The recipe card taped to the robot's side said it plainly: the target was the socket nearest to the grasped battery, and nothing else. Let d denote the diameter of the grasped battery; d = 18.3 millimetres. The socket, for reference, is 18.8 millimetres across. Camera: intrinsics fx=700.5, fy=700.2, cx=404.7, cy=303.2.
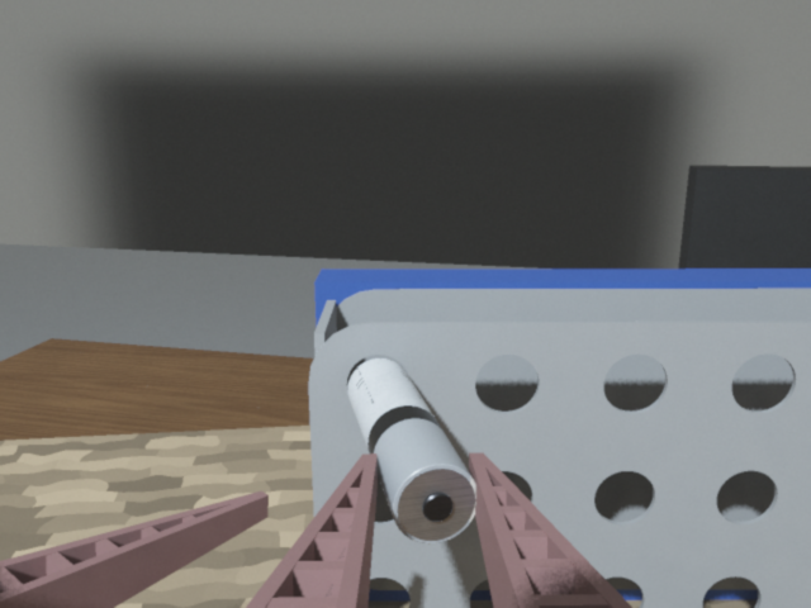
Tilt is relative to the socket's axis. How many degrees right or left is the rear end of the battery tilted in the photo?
12° right.
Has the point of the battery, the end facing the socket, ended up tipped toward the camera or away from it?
Away from it
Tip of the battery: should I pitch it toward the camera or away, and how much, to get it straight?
Toward, 2°
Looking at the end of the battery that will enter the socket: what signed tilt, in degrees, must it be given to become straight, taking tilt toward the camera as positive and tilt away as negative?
2°
